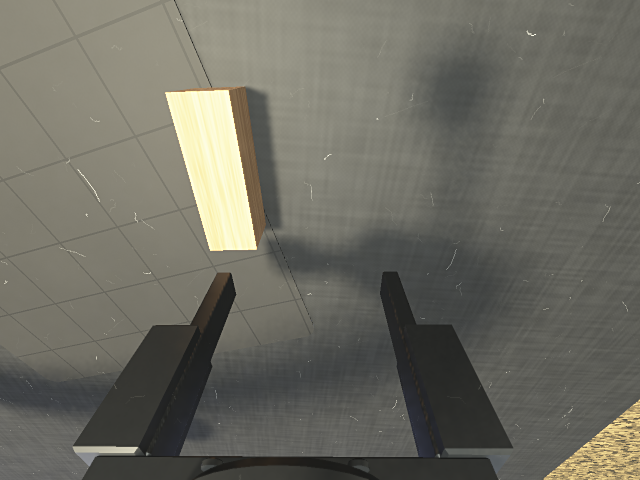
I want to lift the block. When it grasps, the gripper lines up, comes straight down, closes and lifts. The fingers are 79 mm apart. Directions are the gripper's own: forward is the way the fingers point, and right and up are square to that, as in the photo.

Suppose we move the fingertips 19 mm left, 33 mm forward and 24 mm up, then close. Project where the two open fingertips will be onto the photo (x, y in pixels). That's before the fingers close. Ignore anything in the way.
(210, 215) and (342, 214)

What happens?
It's held firmly, and lifts cleanly.

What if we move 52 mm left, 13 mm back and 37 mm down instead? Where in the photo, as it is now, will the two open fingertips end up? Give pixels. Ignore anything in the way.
(151, 346) and (287, 346)

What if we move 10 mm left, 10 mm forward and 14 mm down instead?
(227, 290) and (359, 290)
